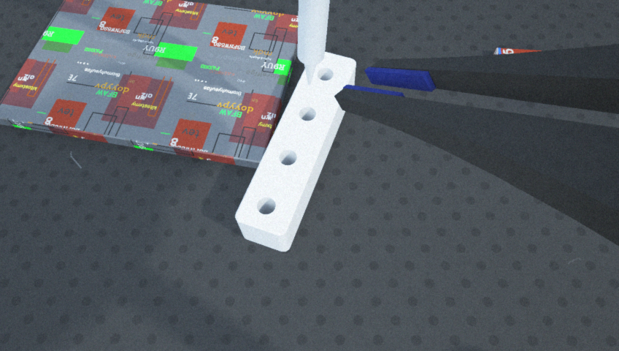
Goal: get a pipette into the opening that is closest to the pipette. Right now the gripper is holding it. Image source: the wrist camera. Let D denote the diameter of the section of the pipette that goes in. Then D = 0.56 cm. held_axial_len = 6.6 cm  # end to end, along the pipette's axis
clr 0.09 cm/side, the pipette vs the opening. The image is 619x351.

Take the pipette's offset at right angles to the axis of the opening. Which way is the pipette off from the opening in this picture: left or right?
right

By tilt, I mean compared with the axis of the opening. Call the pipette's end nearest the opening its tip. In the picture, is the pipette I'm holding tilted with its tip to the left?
Yes

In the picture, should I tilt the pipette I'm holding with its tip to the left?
No

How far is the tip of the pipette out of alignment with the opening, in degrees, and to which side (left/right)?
4 degrees, left
